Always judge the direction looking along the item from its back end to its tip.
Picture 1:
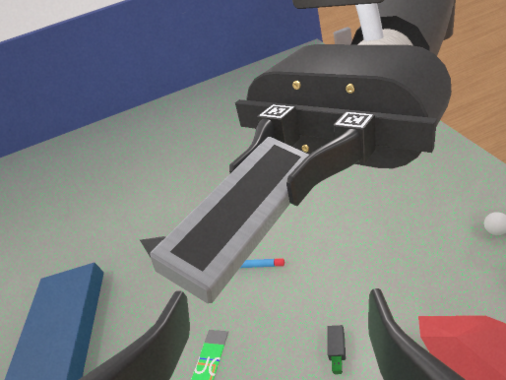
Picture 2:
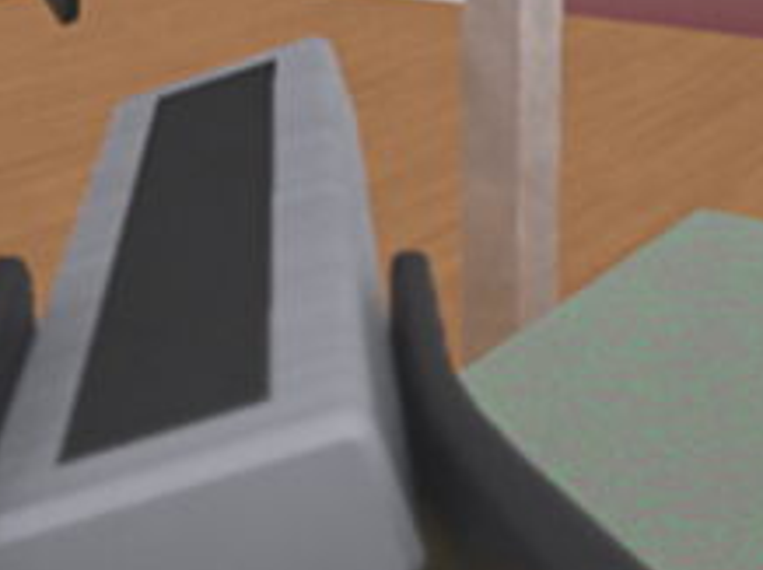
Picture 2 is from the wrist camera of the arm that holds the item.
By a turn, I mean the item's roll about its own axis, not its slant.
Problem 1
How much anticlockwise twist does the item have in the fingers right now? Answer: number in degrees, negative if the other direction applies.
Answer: 18.4
